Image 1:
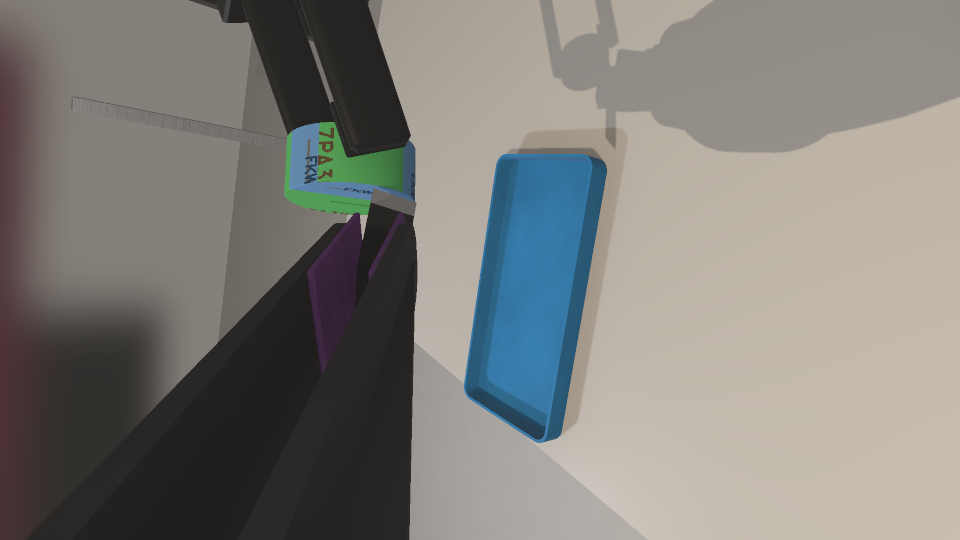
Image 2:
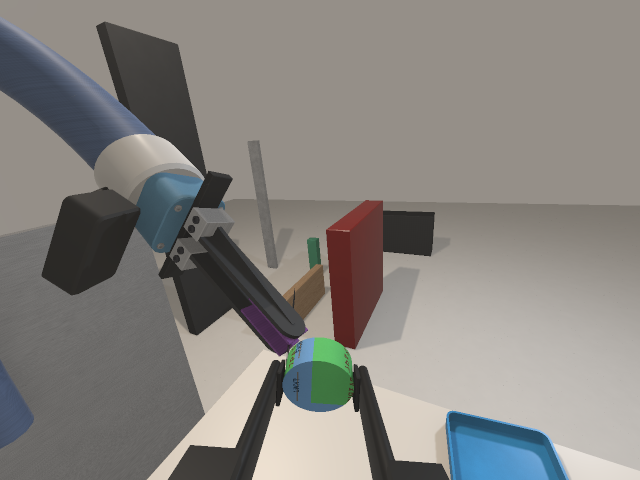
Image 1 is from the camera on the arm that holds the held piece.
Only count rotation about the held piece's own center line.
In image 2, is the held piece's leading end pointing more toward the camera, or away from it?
Toward
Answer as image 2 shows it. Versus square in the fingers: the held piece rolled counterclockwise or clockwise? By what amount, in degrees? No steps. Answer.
30° counterclockwise
